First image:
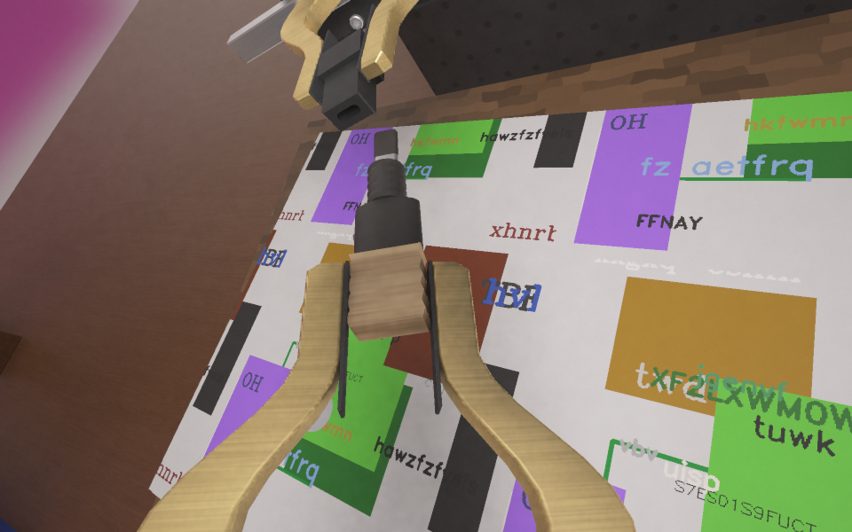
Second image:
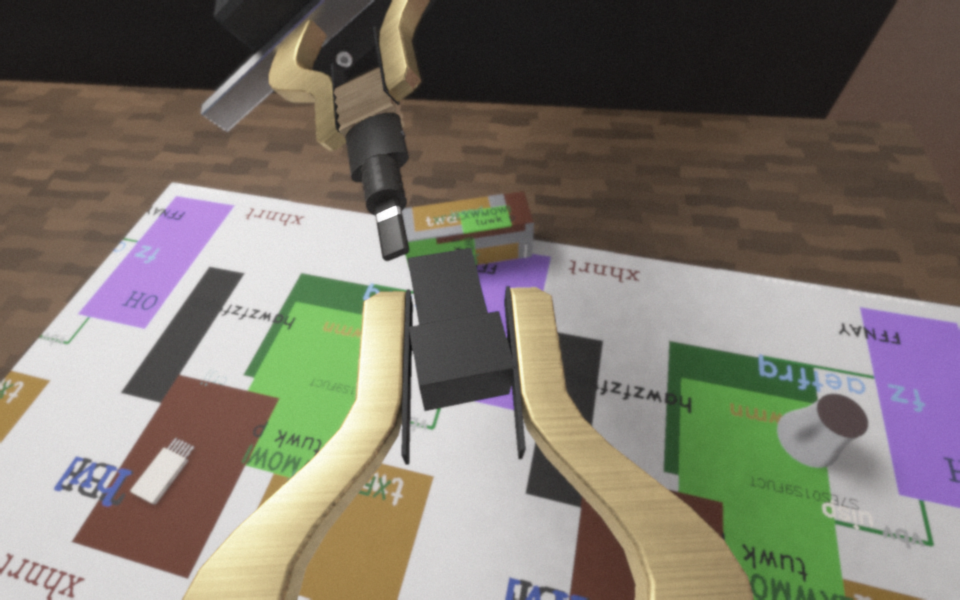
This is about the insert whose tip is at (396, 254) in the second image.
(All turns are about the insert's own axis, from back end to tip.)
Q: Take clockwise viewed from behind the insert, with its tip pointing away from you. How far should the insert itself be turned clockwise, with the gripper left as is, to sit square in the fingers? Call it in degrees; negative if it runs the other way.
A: 14

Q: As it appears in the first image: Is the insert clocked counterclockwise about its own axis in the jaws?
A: yes

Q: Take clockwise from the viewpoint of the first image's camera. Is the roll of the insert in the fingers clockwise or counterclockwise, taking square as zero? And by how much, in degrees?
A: 14° counterclockwise

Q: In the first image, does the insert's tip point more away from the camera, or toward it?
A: away

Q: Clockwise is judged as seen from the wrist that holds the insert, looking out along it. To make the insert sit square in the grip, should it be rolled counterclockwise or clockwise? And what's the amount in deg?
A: 14° clockwise
